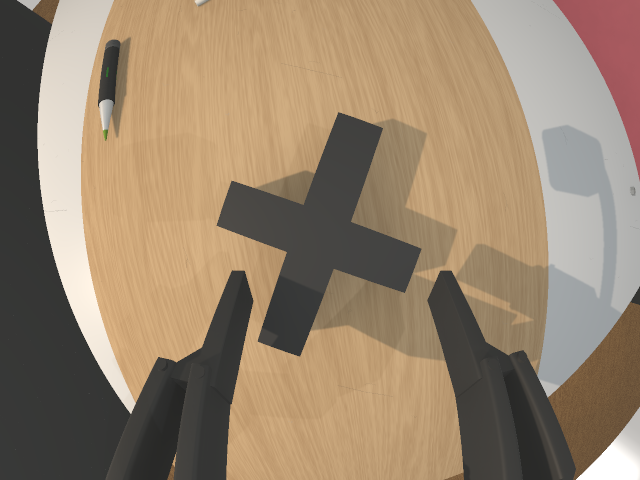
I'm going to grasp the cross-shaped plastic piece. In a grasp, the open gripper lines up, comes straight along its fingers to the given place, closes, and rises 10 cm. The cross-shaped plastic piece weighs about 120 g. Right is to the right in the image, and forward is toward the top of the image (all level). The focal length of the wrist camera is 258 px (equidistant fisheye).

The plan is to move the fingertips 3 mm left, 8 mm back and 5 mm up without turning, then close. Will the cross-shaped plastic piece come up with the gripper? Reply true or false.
true
